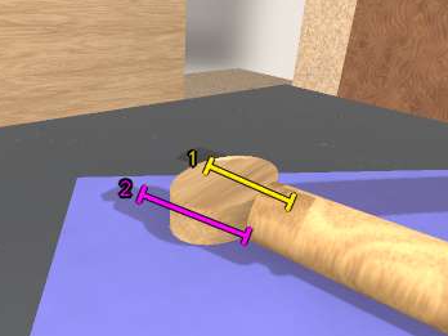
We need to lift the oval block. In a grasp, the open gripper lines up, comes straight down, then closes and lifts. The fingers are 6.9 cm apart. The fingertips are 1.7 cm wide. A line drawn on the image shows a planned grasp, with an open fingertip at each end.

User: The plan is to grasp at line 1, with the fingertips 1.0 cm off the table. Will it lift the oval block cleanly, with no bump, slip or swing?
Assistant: Yes
